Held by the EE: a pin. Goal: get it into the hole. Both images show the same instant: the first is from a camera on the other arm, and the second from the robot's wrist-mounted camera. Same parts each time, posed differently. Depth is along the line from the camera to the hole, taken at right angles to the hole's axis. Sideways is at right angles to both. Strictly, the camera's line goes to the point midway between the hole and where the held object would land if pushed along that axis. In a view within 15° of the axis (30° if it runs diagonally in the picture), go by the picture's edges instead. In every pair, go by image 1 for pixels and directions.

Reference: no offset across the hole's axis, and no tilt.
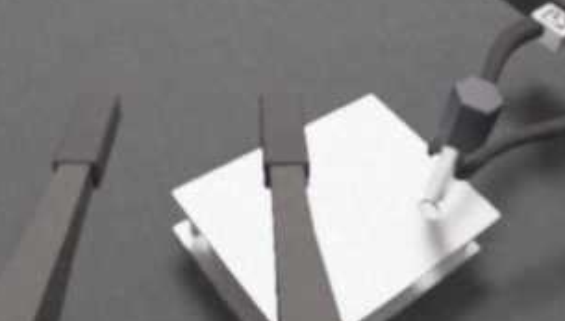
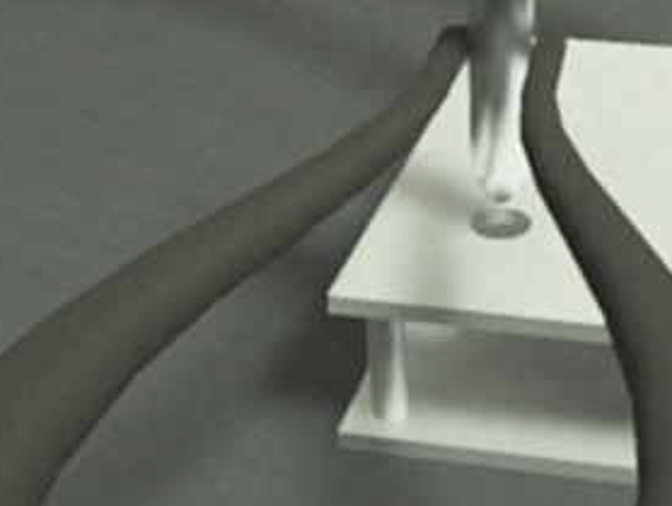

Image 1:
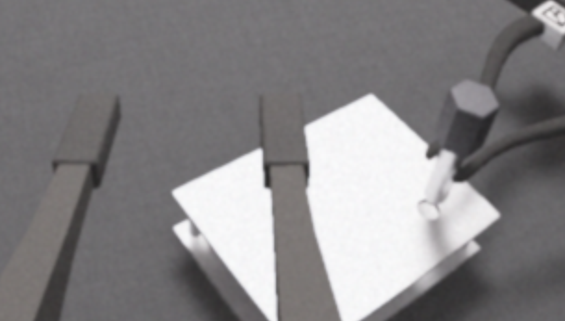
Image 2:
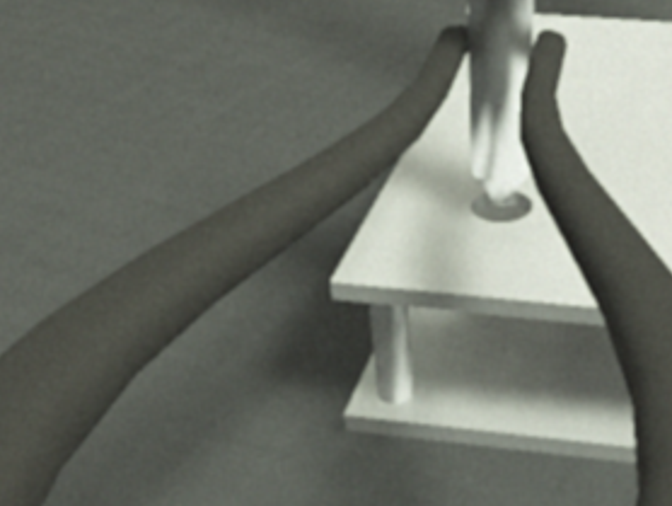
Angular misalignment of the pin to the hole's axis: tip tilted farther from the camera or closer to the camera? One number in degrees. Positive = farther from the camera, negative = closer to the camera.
1
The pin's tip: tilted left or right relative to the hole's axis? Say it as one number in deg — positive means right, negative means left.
1
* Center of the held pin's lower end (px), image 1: (431, 203)
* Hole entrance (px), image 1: (428, 208)
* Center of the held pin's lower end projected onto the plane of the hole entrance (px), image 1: (430, 206)

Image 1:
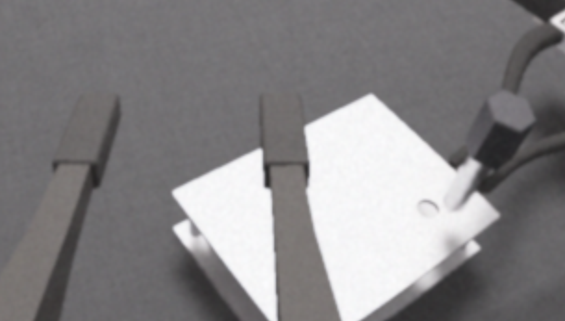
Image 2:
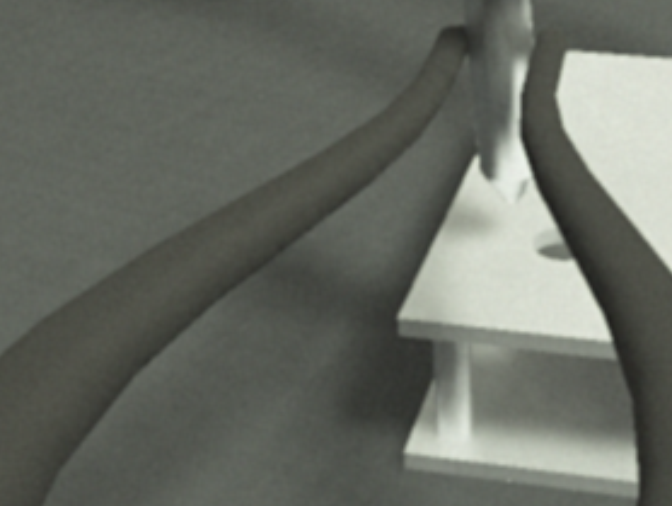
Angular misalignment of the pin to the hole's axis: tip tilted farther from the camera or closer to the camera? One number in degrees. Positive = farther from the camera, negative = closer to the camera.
2
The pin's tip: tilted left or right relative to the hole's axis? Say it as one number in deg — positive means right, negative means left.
-4
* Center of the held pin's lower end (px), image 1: (448, 210)
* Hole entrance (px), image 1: (428, 208)
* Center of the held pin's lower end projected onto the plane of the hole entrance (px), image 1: (443, 221)
